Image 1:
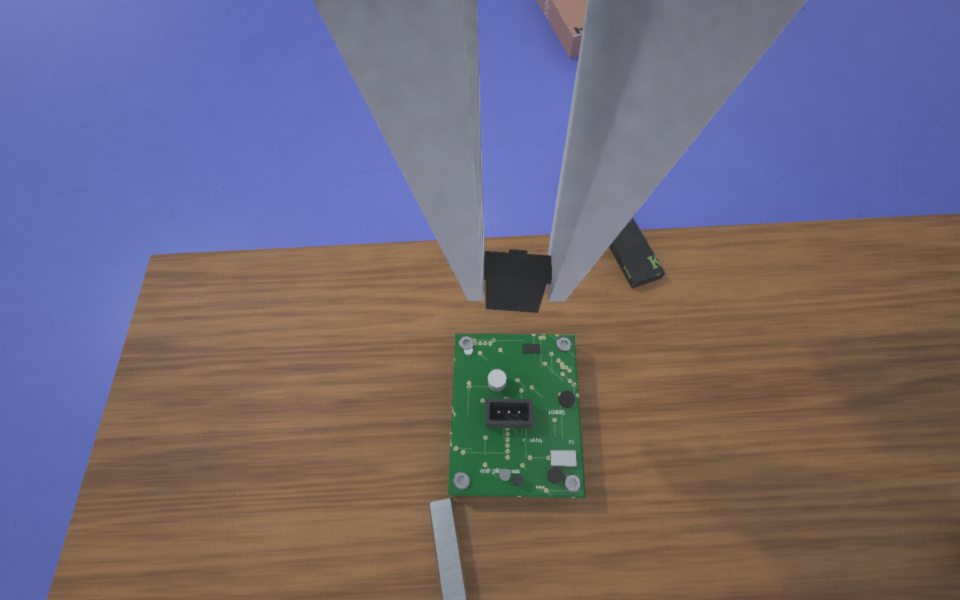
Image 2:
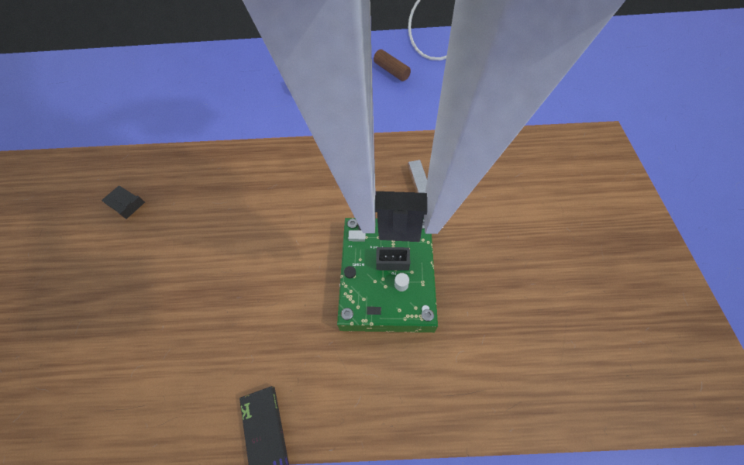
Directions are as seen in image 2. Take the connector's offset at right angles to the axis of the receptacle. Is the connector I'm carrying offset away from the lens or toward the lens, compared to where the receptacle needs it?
It's offset toward the lens.

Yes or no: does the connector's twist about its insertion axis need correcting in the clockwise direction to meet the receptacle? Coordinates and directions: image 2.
No

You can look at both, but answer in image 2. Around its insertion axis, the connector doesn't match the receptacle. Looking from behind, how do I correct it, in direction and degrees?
Counter-clockwise by 3°

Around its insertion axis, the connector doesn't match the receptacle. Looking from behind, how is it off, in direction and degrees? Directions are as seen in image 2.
Clockwise by 3°

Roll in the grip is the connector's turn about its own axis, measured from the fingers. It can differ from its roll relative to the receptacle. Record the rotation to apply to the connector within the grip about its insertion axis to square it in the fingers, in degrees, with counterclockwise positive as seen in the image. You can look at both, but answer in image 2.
+3°

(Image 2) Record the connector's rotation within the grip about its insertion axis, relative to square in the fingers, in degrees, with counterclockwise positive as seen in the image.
-3°

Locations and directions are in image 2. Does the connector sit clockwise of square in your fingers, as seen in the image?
Yes

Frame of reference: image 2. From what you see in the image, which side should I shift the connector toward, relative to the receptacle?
The left

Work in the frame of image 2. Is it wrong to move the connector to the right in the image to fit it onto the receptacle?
Yes
